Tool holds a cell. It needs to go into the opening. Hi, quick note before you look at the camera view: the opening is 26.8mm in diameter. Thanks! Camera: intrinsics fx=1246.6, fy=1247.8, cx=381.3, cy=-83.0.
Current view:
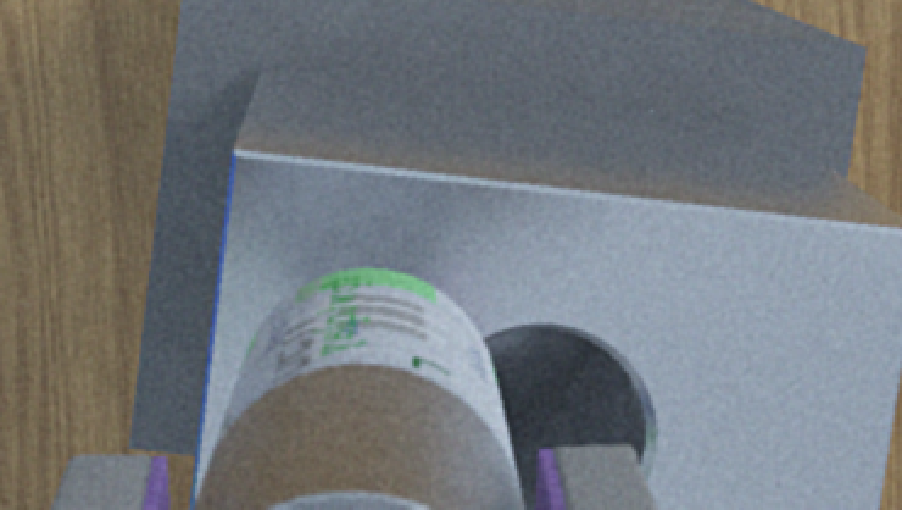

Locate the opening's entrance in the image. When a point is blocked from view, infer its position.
[539, 438]
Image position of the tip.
[367, 396]
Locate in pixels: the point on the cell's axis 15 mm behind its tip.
[363, 460]
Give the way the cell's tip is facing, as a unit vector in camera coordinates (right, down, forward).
[0.01, 0.00, 1.00]
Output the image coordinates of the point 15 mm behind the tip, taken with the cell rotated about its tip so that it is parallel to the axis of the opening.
[370, 472]
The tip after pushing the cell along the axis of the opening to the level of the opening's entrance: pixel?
[364, 303]
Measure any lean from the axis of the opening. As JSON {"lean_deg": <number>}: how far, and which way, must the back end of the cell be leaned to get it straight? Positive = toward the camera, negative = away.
{"lean_deg": -4}
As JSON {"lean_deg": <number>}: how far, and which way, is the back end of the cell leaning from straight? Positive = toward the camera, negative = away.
{"lean_deg": 4}
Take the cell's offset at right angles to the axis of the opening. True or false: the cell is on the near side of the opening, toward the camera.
True
